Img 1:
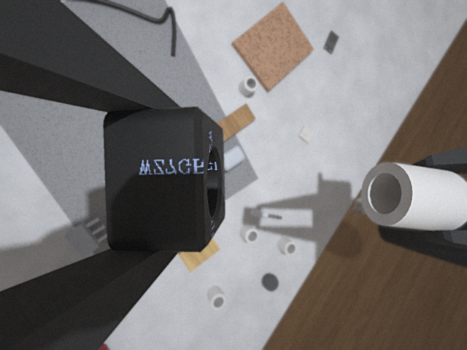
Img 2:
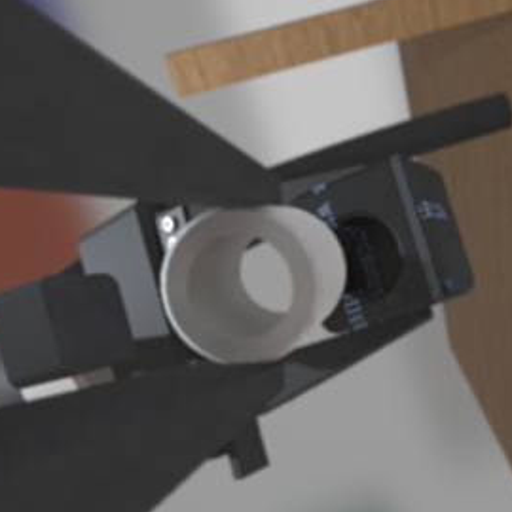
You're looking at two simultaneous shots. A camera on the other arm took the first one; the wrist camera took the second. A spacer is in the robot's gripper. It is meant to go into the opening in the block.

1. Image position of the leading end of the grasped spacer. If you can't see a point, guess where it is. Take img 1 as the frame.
(383, 193)

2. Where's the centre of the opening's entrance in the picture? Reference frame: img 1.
(215, 183)

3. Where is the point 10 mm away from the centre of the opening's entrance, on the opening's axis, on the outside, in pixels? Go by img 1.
(243, 183)

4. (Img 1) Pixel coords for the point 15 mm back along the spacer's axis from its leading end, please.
(417, 197)

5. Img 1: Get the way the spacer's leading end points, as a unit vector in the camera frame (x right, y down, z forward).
[-0.98, -0.13, -0.15]

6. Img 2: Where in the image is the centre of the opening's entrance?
(359, 257)

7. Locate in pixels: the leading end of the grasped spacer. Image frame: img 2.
(281, 270)

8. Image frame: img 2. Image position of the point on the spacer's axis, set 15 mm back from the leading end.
(259, 279)

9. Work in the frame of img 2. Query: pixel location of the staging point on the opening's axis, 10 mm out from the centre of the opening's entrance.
(344, 258)

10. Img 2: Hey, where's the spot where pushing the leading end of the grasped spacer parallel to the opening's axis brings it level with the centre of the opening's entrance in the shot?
(399, 264)

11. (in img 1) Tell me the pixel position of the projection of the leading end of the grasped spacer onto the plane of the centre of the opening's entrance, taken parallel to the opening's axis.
(221, 194)

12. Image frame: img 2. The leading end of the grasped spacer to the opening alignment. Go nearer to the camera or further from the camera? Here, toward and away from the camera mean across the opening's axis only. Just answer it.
further

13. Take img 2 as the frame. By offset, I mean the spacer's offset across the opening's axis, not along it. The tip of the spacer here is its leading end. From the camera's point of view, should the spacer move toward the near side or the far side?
Toward the far side.

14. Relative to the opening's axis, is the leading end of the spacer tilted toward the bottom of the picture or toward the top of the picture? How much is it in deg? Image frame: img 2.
up, 4°

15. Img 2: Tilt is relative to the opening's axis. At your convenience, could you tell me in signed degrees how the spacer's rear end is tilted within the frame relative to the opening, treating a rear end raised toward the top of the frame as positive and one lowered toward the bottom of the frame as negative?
-4°

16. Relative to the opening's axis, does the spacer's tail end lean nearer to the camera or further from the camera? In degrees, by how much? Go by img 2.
nearer, 18°

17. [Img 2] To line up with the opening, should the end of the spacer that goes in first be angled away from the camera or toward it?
toward

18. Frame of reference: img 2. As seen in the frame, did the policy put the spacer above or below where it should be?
Below

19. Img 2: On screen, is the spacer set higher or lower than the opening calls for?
lower

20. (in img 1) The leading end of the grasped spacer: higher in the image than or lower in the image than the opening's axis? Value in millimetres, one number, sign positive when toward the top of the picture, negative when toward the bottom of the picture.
-4.2

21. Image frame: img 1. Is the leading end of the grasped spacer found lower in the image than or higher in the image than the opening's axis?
lower
